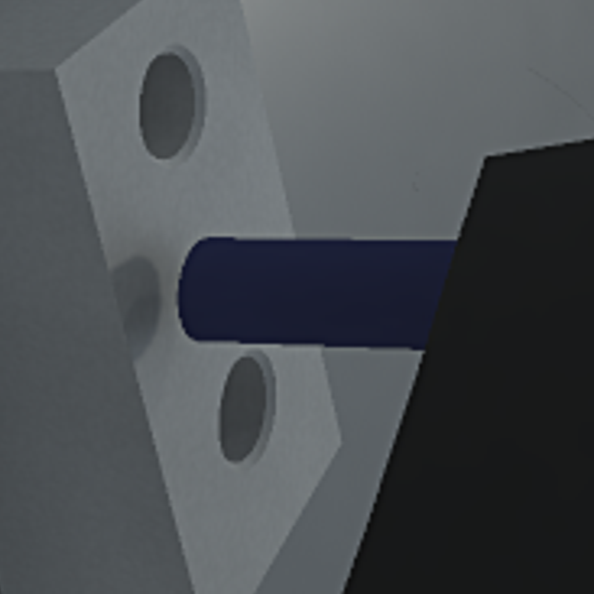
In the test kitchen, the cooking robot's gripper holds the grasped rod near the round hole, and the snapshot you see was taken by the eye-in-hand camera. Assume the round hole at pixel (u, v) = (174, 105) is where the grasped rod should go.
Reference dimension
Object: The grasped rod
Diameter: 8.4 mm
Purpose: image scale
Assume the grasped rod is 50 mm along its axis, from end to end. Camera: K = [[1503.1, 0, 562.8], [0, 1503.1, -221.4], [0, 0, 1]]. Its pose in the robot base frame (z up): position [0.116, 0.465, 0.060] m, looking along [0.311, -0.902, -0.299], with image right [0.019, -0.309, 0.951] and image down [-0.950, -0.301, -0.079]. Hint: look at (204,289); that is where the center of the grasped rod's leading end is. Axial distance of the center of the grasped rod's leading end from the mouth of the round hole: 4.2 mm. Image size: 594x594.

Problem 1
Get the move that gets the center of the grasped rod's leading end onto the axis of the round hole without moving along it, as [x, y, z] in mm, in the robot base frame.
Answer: [15.2, 0.9, 0.0]
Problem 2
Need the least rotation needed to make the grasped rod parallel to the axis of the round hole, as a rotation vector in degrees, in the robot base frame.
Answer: [0, 0, 0]
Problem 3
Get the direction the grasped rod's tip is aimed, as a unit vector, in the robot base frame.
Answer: [0.00, 0.00, -1.00]
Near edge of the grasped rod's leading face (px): (177,291)
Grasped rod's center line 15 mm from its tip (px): (366,293)
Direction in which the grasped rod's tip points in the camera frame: [-0.95, 0.08, 0.30]
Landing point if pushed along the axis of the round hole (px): (161,287)
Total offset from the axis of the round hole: 15.2 mm
